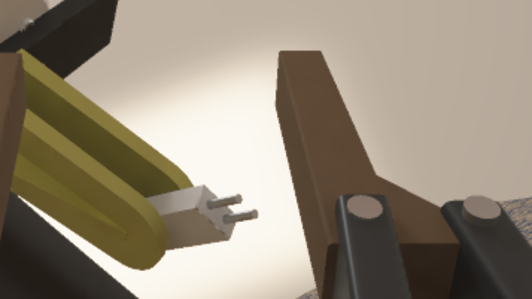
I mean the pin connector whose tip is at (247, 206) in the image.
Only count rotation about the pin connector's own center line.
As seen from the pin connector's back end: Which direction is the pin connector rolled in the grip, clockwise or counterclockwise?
clockwise
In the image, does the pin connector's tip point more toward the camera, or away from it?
toward
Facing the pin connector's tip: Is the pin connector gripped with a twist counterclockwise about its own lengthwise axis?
yes
